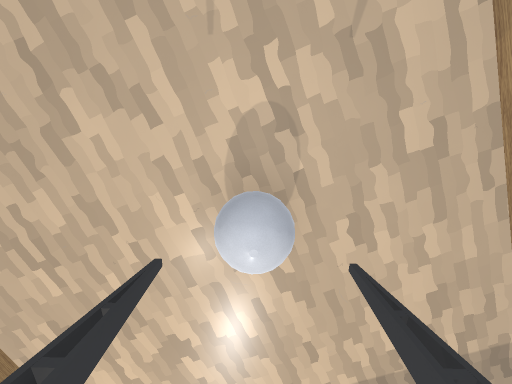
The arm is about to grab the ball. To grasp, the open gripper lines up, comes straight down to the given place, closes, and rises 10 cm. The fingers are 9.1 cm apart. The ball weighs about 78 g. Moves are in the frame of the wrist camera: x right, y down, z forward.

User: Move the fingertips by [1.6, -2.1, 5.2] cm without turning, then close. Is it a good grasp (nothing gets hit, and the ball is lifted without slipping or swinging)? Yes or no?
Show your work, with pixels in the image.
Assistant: Open fingertips: [216, 209] and [338, 212]
Their height above the table: 3.5 cm
Way in: clear.
The fingers overlap it by 2.3 cm from their tips.
They meet a corner or a slope.
That's too steep for friction to hold.
Answer: No

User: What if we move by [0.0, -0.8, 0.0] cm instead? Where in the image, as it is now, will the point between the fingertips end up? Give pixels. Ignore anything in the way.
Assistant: [255, 247]

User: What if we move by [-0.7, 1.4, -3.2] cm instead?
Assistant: [233, 342]

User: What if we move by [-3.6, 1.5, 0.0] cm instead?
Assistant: [181, 295]

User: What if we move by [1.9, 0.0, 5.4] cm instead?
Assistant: [280, 238]

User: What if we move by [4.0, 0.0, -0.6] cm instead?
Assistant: [342, 269]

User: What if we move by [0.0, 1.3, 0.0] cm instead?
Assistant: [255, 290]

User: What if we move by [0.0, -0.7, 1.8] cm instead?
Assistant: [255, 241]
